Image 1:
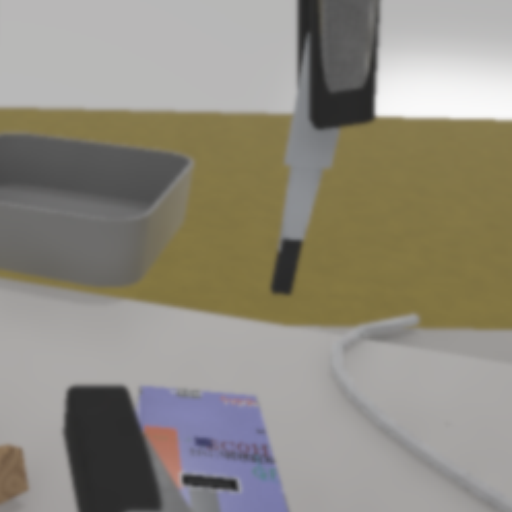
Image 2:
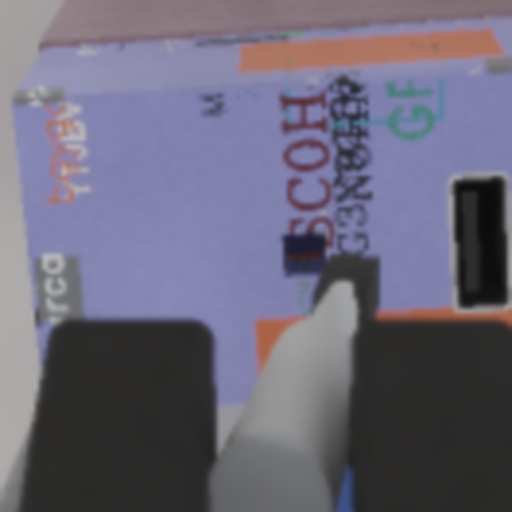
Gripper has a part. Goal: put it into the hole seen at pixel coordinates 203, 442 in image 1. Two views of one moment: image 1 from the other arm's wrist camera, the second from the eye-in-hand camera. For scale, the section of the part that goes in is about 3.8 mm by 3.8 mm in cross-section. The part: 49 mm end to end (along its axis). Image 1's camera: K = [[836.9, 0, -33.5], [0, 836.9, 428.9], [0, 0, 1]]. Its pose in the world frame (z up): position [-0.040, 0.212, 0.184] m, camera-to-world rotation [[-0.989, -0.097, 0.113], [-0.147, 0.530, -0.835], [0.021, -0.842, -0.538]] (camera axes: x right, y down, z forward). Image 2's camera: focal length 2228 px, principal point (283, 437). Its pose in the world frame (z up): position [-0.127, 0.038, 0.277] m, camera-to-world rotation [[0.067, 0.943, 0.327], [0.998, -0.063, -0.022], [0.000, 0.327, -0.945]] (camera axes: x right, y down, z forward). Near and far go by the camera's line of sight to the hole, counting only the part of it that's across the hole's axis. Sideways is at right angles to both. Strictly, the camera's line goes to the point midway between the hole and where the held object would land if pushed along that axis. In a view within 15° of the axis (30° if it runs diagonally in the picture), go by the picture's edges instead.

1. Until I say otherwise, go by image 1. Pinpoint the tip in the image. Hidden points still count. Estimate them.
(280, 292)

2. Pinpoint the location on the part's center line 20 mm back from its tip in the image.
(301, 194)

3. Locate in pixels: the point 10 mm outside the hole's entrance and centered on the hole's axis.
(210, 406)

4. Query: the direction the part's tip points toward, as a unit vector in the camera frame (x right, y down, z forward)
[-0.05, 0.90, 0.43]

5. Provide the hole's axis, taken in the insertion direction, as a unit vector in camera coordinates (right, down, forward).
[-0.02, 0.84, 0.54]

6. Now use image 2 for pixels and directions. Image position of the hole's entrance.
(304, 254)

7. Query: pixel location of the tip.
(354, 279)

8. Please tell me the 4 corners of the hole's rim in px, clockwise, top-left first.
(281, 234), (324, 231), (327, 274), (284, 276)

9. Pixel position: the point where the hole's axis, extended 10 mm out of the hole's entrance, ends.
(305, 282)

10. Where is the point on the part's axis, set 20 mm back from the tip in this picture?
(325, 357)

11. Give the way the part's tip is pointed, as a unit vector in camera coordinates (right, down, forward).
[0.13, -0.33, 0.94]

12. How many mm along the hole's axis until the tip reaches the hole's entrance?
41.2 mm

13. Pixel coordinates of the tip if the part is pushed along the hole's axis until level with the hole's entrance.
(341, 162)

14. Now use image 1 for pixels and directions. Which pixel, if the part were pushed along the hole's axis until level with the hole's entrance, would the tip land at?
(241, 454)

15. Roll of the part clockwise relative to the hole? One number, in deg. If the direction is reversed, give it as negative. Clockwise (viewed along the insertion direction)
4

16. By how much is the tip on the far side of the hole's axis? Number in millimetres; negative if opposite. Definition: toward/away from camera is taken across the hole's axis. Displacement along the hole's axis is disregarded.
-2.0

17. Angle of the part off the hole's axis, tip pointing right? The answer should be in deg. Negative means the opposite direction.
1

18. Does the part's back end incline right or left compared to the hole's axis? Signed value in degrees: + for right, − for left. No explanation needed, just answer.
-1

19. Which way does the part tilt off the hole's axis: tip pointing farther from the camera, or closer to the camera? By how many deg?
7° closer

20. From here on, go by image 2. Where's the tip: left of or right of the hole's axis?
right

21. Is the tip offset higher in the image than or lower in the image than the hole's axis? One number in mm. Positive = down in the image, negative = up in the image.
-8.7

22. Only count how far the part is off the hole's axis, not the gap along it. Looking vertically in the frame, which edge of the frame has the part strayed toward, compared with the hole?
The top edge
